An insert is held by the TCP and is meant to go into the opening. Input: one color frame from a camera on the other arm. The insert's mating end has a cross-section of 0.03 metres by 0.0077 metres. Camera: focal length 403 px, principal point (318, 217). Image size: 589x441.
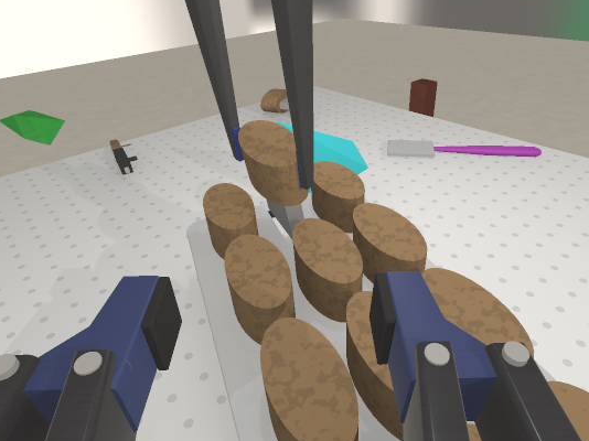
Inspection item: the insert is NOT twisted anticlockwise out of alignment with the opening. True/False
False
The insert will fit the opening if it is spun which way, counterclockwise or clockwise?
clockwise
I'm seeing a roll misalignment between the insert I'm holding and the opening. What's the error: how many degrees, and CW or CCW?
5° CCW
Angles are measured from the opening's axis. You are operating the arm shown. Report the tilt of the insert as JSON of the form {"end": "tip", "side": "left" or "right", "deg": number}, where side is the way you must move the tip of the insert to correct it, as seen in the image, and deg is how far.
{"end": "tip", "side": "left", "deg": 6}
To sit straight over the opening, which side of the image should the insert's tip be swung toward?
Left
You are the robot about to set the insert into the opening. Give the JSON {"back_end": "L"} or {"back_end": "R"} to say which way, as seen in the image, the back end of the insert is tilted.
{"back_end": "L"}
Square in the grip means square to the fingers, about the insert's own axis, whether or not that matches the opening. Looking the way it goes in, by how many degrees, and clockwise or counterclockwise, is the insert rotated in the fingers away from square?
It's rotated 18° clockwise away from square.
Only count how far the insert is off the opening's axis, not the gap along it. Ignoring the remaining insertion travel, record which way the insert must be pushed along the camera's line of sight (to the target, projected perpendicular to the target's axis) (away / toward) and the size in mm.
Away, 5.9 mm
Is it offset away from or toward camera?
Toward
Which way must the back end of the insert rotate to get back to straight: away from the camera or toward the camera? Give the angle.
Away from the camera, 7°
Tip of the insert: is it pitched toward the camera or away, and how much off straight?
Away, 7°
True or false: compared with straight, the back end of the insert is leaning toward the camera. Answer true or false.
true
